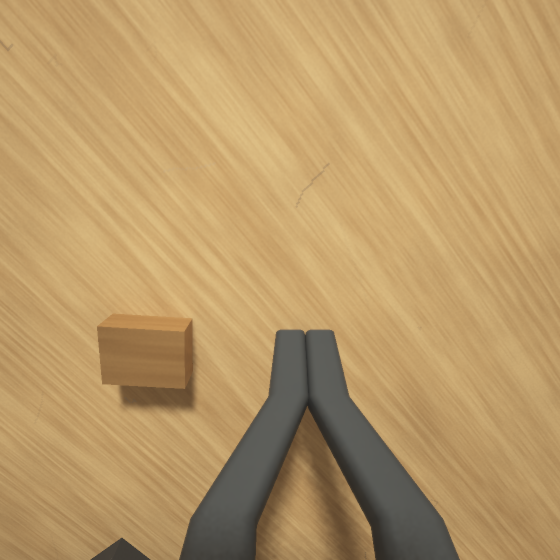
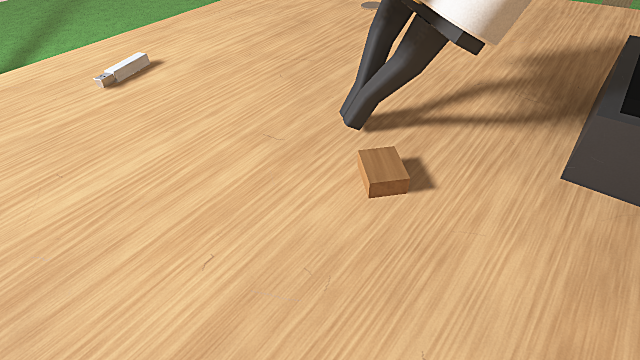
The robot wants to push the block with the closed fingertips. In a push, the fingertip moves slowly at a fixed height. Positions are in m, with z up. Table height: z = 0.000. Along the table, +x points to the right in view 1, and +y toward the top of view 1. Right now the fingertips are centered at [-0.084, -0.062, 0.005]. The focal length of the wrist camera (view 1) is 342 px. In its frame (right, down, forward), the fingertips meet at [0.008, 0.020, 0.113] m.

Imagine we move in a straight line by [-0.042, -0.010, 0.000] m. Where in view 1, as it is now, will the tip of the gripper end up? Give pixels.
[180, 365]

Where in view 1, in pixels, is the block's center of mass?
[148, 350]

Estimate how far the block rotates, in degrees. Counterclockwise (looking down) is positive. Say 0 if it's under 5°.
-24
